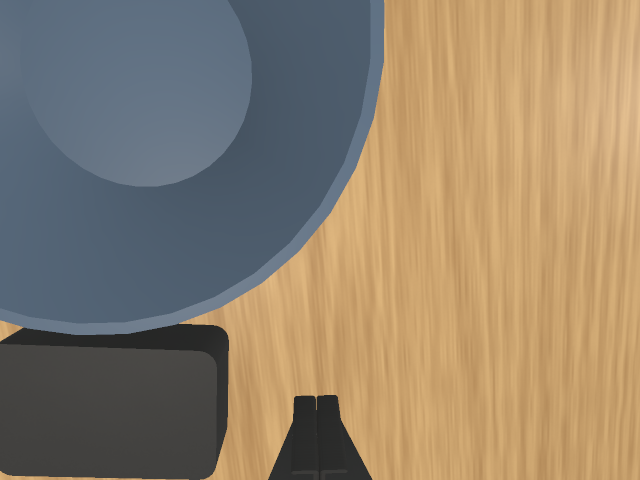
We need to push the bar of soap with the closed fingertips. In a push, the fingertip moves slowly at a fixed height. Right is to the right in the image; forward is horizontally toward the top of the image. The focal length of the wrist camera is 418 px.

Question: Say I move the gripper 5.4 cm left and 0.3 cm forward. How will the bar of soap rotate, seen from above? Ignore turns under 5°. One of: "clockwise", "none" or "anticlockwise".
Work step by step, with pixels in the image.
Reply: The push goes from (316, 408) to (174, 404).
In the image, it goes mostly left.
The center of mass is at (118, 396). Projected to the push's height, it's at (113, 402).
The push's line passes through the center of mass.
Pushing left, through the center of mass, slides it with almost no turn.
Answer: none

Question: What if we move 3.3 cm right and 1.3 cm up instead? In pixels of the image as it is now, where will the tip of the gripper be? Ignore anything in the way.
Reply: (408, 428)
